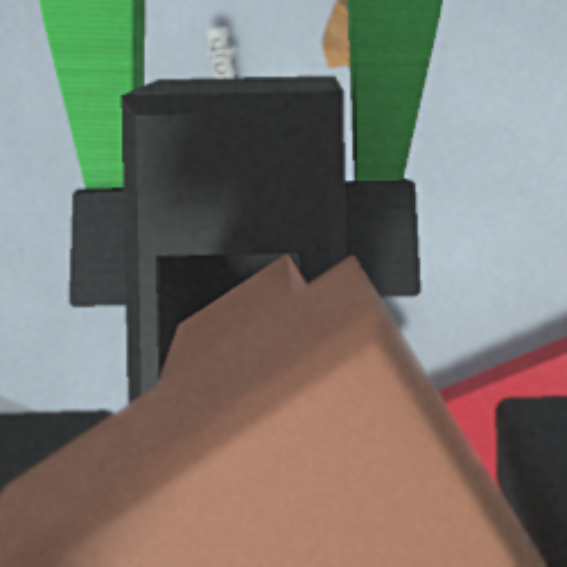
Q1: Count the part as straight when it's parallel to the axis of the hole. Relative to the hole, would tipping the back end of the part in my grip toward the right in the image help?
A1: No
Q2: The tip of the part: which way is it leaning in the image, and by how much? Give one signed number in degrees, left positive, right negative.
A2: 2°
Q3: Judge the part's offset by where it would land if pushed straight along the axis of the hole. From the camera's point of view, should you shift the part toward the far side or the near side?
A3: The far side
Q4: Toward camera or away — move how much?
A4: 1.8 mm away from the camera.
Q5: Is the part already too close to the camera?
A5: Yes
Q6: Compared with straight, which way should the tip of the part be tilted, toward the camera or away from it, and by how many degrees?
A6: Toward the camera, 5°
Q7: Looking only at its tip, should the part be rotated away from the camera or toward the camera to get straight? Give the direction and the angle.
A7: Toward the camera, 5°
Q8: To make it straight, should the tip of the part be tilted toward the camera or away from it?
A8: The tip should be tilted 5° toward the camera.
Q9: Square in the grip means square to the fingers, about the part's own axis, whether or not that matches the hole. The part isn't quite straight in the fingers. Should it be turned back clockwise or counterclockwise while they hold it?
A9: It should be turned back clockwise, 31 degrees.
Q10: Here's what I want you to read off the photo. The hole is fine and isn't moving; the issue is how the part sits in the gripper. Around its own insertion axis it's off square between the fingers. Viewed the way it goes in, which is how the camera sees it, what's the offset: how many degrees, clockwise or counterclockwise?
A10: 31 degrees counterclockwise
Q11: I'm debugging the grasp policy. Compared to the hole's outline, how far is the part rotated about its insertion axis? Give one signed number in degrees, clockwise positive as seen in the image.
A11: -31°
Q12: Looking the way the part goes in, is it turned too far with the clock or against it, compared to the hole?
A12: Against it
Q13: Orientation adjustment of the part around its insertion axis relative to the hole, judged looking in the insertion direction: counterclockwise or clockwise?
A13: clockwise
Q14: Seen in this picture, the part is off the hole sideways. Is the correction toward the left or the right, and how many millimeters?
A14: Toward the left, 5.4 mm
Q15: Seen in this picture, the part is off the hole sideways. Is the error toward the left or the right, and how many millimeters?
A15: Toward the right, 5.4 mm
